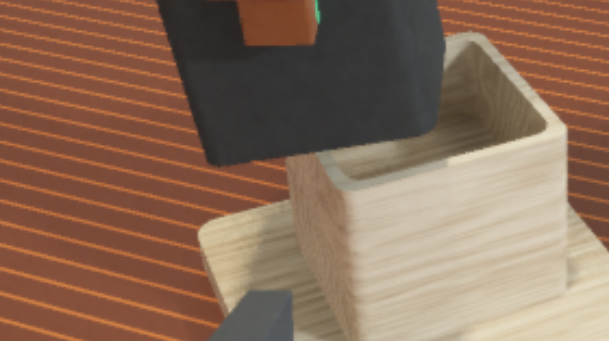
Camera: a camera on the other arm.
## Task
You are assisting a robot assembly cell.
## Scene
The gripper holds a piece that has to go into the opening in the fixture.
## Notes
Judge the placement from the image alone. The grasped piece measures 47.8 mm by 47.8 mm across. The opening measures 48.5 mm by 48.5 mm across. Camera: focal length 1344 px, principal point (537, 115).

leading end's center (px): (333, 99)
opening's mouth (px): (416, 104)
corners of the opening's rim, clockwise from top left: (285, 79), (472, 36), (554, 130), (349, 184)
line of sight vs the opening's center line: 58.5 degrees
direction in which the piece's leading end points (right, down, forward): [0.16, 0.88, 0.45]
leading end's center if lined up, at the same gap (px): (412, 55)
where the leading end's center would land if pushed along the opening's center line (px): (338, 149)
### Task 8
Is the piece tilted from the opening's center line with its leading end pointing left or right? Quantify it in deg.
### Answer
right, 7.9 degrees
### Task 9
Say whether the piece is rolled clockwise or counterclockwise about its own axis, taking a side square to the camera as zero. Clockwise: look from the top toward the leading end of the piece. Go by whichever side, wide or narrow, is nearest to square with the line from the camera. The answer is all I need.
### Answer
clockwise
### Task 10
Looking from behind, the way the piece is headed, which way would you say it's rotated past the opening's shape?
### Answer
Clockwise.
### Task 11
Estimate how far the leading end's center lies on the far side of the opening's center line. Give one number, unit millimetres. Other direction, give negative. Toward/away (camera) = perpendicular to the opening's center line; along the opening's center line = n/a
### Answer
-16.4
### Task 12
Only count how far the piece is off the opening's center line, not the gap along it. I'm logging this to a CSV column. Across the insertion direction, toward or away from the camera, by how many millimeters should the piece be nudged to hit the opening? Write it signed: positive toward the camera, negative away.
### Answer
-16.4
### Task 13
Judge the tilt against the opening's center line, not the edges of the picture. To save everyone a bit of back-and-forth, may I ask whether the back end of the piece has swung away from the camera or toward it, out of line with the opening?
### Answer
Away
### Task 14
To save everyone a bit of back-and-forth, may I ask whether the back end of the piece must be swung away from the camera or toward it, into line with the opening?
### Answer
Toward
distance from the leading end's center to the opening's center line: 24.5 mm
